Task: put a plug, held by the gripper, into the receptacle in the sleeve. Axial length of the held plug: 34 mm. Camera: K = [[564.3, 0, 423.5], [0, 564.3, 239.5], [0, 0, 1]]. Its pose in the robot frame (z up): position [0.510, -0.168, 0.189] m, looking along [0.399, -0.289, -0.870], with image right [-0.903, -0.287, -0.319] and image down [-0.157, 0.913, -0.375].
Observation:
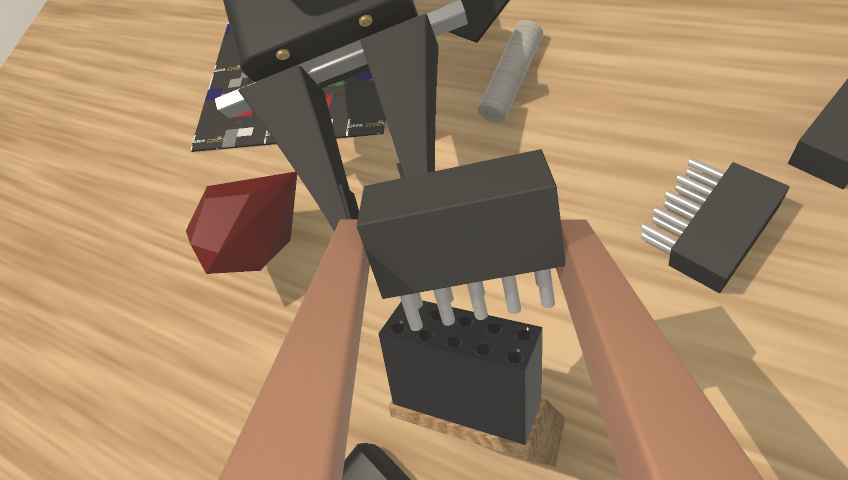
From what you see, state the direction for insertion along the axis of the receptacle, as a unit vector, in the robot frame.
[0.00, 0.56, -0.83]
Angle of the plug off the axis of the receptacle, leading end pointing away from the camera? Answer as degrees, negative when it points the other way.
0
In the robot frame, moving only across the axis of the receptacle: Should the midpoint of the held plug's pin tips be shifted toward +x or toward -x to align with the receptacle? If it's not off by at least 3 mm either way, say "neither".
+x
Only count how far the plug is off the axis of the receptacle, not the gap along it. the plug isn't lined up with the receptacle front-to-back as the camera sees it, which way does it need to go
back, away from the camera
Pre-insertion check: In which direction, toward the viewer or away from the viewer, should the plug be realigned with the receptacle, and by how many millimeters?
Away from the viewer, 1.9 mm
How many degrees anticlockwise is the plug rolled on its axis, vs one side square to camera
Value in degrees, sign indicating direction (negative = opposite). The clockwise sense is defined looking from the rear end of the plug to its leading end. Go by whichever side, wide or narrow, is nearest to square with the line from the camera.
-4
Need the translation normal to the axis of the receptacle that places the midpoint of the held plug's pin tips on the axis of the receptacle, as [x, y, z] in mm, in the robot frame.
[6.1, 0.5, 0.3]
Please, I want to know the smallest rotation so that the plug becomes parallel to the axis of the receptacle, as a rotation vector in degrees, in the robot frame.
[3, -6, -4]
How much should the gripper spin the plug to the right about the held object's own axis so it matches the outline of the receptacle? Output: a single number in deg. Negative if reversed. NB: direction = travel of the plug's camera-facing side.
-25
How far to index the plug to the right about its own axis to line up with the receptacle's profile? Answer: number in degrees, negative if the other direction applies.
-25
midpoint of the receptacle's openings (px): [459, 330]
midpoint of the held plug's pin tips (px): [480, 304]
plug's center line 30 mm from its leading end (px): [456, 201]
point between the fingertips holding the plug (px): [462, 235]
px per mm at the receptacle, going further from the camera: 2.7
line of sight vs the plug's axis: 49 degrees
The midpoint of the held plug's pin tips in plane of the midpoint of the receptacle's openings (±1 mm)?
no
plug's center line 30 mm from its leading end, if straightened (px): [473, 199]
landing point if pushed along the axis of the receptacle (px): [482, 334]
